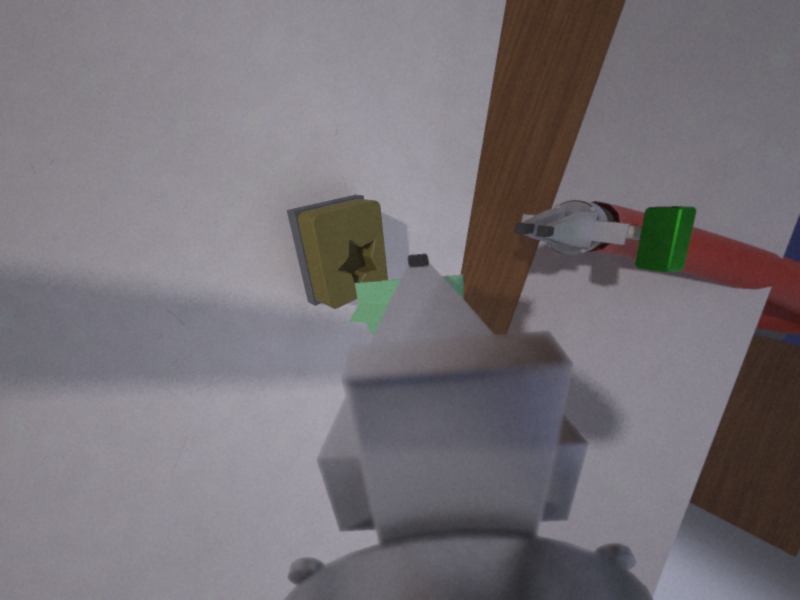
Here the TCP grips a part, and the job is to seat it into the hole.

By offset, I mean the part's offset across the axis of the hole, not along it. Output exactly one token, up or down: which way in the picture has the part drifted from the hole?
down
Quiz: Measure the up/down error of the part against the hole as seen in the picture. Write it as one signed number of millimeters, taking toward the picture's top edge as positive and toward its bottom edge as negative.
-22.3 mm
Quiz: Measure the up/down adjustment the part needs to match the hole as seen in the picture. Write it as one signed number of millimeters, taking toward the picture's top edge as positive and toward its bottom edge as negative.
+22.3 mm
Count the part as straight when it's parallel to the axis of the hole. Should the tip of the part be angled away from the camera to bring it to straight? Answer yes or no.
no
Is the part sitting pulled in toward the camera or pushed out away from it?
Pulled in toward the camera, 22.7 mm.
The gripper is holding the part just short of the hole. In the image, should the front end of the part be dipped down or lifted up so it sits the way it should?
up
